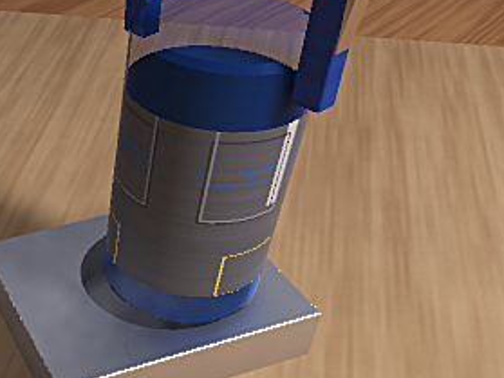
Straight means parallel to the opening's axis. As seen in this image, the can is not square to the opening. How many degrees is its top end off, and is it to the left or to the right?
3 degrees, to the right
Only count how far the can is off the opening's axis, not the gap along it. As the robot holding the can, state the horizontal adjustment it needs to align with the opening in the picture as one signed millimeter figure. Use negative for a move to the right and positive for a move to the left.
+5.4 mm
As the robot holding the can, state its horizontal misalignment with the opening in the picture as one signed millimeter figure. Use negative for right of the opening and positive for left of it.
-5.4 mm
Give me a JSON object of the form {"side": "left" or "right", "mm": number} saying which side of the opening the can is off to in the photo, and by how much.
{"side": "right", "mm": 5.4}
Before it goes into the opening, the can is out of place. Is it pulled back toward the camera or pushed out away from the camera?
Pulled back
